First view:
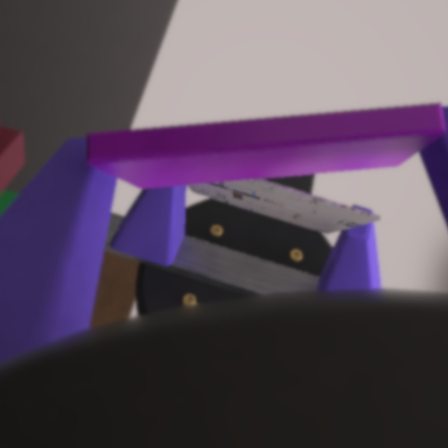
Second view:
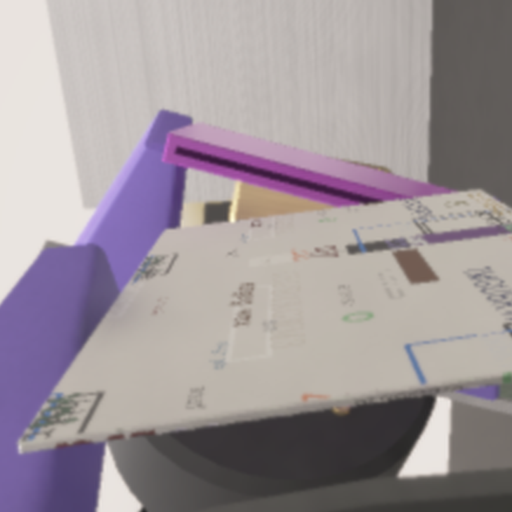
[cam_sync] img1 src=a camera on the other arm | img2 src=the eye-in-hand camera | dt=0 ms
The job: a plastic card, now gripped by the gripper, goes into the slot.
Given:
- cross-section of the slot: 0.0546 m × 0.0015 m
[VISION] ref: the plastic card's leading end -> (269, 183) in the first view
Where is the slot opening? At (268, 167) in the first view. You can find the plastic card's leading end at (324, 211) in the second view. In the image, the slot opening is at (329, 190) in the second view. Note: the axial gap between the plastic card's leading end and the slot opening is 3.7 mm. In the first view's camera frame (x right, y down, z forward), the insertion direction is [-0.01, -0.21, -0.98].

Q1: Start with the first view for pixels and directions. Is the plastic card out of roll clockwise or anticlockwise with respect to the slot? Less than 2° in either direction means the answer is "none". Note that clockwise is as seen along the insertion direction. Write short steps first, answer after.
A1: Across its tip, its midline runs from (164, 151) to (375, 216)
Matched to the slot, that would run from (158, 192) to (378, 174)
So it's rolled about 22° anticlockwise
Answer: Anticlockwise
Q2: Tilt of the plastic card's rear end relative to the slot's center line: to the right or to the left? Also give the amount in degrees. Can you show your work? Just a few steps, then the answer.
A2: Tip at (269, 183)
50 mm back along its center line: (262, 203)
If it were straight, that would be at (271, 202)
The difference has a component of 8.6 px to the left
At about 3.13 px/mm, that's 8.6 / 3.13 = 2.7 mm
Its rear end leans asin(2.7 / 50) = 3° that way, so its tip points to the right
Answer: Left, 3°
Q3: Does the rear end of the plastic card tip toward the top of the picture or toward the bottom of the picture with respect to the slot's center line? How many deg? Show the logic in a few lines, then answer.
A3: Tip at (269, 183)
50 mm back along its center line: (262, 203)
If it were straight, that would be at (271, 202)
The difference has a component of 0.6 px toward the bottom of the picture
At about 3.14 px/mm, that's 0.6 / 3.14 = 0.2 mm
Its rear end leans asin(0.2 / 50) = 0° that way
Answer: 0°
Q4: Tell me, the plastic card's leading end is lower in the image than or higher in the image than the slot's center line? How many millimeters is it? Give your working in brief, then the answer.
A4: Tip at (269, 183), slot at (268, 167)
Gap along the axis ≈ 3.7 mm
Pushed straight in, it lands at (269, 181)
Its miss has a component of 14.4 px toward the bottom of the picture
Scale that way ≈ 4.39 px/mm
Offset = 14.4 / 4.39 = 3.3 mm
Answer: Lower, 3.3 mm
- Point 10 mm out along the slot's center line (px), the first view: (268, 173)
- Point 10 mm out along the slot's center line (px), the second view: (329, 198)
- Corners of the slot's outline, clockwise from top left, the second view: (181, 146), (475, 225), (473, 232), (179, 155)
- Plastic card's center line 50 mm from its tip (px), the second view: (346, 282)
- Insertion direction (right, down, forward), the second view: [-0.05, -0.20, 0.98]
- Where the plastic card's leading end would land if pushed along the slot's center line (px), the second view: (324, 208)
